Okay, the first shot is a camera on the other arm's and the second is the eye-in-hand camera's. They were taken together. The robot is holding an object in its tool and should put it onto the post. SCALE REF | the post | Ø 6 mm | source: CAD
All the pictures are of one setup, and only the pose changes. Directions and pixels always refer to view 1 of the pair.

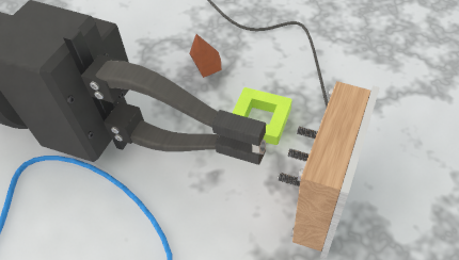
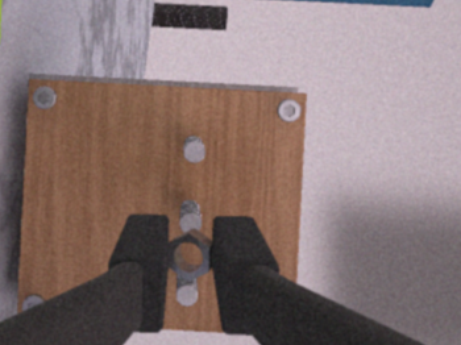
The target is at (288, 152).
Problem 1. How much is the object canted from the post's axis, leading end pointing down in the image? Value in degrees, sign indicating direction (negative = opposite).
-9.9
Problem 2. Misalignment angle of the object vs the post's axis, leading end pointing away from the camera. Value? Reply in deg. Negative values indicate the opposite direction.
-13.5
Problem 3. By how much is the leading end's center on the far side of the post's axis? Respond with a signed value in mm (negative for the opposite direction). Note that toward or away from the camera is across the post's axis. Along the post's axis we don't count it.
-1.6
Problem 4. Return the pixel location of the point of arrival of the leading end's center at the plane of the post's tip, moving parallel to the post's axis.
(287, 153)
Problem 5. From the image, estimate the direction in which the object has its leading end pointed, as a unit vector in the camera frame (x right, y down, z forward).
[0.92, 0.13, -0.36]

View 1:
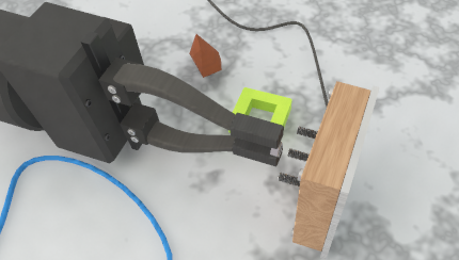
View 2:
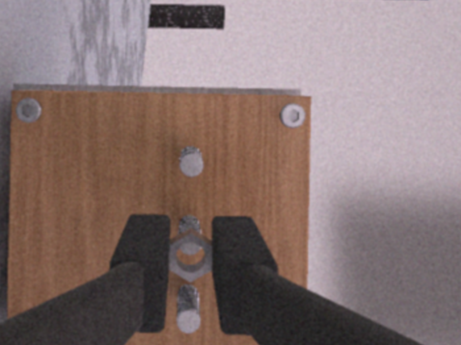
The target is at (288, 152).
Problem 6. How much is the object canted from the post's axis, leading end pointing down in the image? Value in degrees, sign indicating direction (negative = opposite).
0.0
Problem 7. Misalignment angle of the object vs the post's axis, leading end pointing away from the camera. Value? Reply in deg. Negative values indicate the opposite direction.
0.0
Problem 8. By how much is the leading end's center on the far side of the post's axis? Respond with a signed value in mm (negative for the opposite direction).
0.0
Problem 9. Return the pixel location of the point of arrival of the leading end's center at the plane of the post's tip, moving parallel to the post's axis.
(288, 152)
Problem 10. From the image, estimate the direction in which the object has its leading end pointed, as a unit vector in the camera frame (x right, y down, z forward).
[0.95, 0.29, -0.12]

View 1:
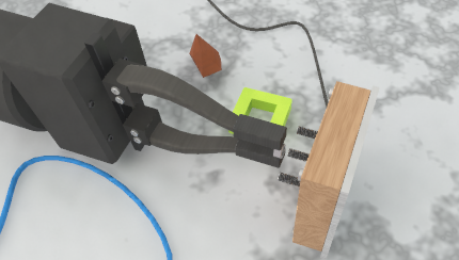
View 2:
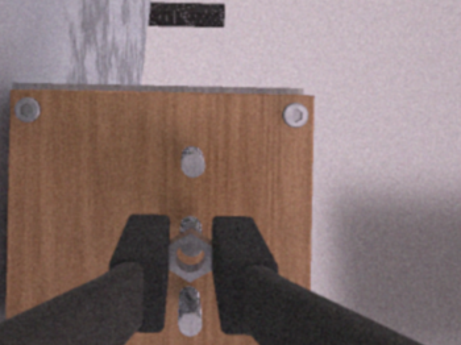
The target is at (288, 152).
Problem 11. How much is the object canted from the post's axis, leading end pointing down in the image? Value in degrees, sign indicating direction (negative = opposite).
-1.2
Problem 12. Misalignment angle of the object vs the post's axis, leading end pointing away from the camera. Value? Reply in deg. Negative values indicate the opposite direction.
-1.6
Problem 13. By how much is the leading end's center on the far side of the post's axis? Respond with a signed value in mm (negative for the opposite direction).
0.1
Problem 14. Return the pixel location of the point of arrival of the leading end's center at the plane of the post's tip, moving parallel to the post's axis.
(288, 152)
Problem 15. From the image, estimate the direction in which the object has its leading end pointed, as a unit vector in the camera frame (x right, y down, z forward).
[0.95, 0.27, -0.15]

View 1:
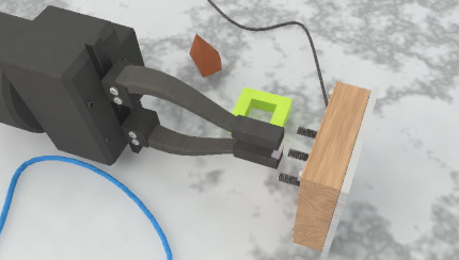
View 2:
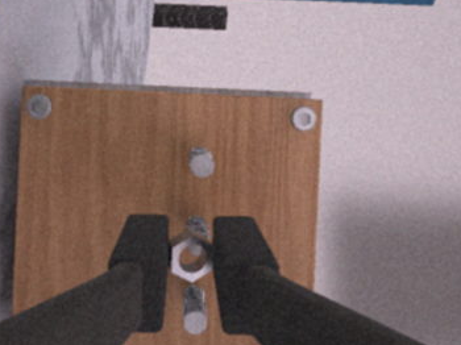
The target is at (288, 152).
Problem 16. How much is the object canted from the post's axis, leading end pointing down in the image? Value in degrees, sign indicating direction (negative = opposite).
4.3
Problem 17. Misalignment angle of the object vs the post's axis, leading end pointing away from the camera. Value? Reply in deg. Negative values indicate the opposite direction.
13.4
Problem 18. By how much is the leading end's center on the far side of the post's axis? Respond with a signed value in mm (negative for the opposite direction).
2.3
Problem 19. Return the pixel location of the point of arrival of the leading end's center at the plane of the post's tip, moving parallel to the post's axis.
(288, 154)
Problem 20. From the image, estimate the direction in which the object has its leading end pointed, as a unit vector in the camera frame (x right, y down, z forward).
[0.93, 0.34, 0.12]

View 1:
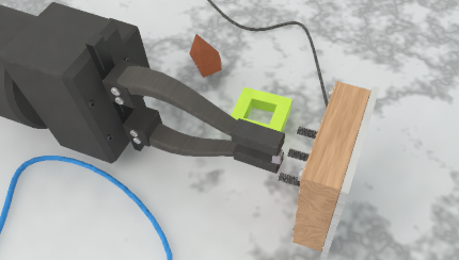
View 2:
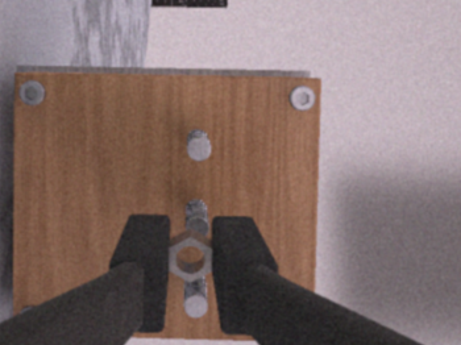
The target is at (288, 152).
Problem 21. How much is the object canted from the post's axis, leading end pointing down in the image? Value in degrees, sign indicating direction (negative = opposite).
-5.6
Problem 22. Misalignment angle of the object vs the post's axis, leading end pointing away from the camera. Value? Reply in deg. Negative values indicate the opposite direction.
3.0
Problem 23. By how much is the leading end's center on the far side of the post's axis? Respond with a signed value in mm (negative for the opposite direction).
-0.9
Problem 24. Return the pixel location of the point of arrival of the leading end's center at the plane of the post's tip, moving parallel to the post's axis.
(286, 158)
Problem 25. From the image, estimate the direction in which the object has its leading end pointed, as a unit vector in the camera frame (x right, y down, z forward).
[0.98, 0.19, -0.07]

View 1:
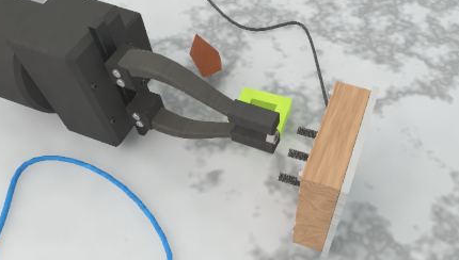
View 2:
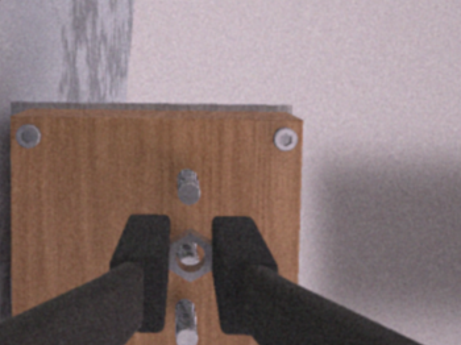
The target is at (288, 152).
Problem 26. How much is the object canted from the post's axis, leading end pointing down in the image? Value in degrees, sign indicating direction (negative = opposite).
2.0
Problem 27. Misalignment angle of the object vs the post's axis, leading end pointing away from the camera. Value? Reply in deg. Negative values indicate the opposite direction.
-3.5
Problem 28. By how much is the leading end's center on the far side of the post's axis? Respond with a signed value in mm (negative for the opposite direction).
5.3
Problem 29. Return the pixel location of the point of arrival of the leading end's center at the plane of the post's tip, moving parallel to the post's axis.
(292, 141)
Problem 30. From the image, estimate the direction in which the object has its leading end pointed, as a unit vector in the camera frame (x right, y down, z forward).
[0.93, 0.33, -0.17]
